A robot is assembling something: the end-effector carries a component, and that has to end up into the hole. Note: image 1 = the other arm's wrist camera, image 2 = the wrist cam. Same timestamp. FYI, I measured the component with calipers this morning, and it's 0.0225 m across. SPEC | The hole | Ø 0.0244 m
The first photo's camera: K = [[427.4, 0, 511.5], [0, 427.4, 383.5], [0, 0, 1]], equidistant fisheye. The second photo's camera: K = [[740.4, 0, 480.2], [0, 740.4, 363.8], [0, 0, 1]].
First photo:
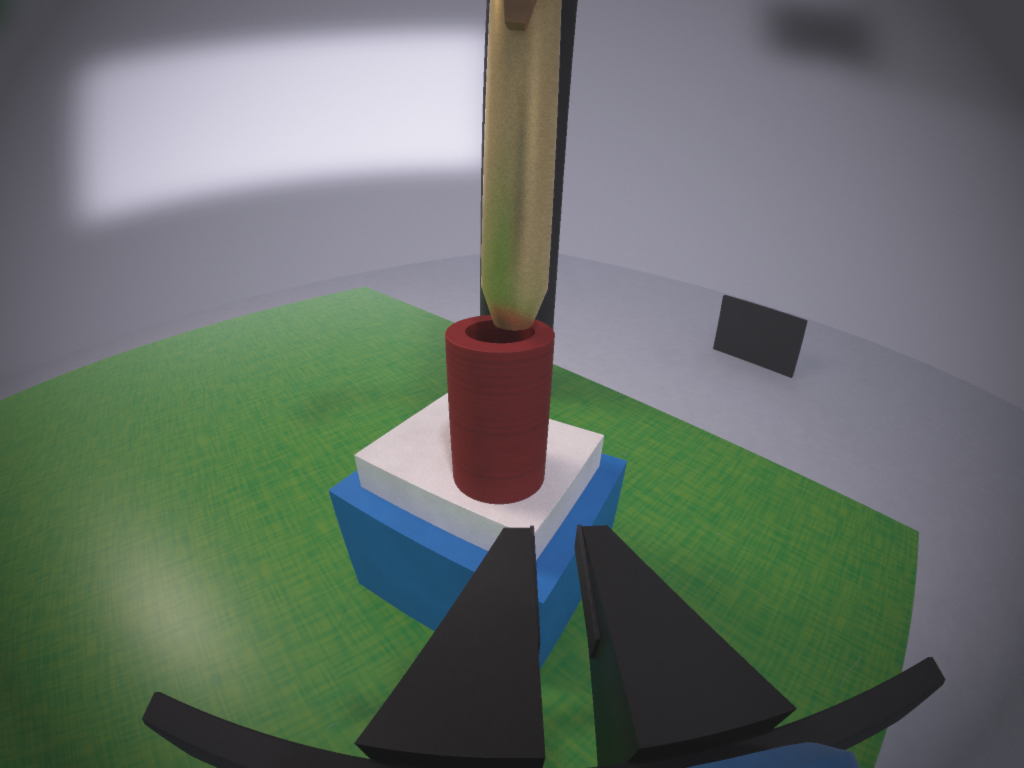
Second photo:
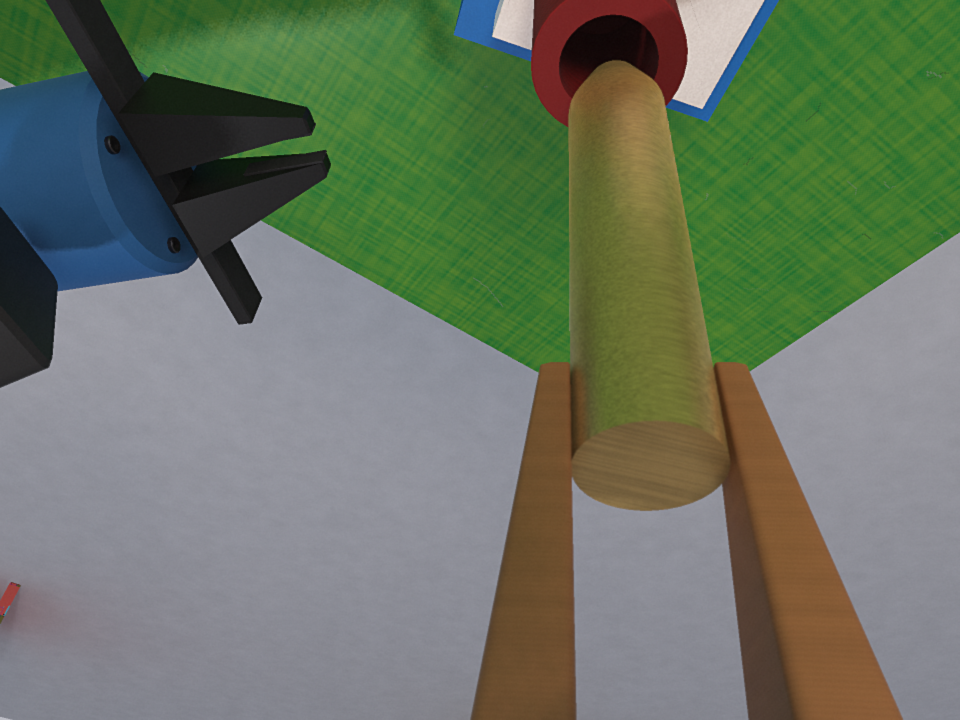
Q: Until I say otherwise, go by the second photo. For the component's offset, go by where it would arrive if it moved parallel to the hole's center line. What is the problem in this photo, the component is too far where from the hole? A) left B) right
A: B

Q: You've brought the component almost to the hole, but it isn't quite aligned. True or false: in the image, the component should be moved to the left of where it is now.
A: True

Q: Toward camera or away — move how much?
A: 4.5 mm toward the camera.
